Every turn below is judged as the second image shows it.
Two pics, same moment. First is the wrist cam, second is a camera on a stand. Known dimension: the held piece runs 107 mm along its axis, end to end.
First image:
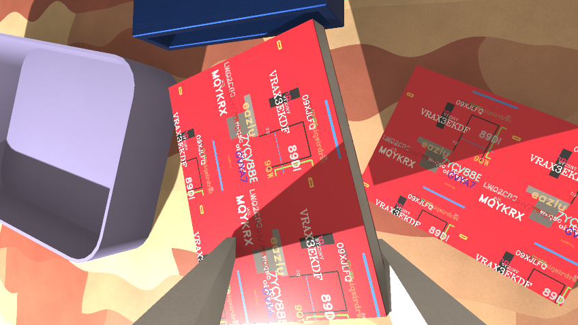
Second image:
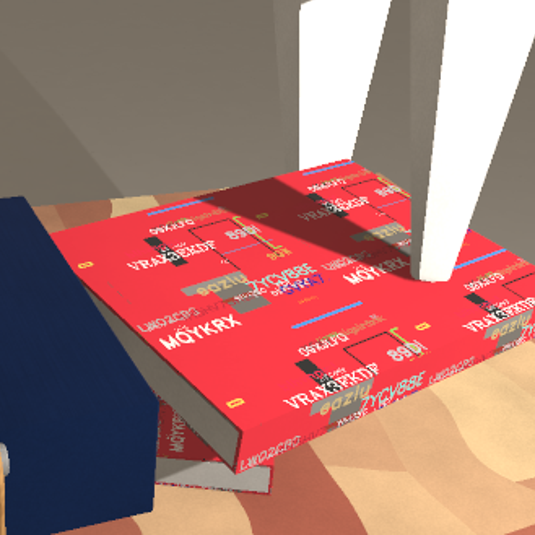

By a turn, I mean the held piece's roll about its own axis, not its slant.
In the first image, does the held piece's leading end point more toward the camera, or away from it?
Away
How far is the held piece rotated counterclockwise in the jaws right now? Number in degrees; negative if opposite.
-30
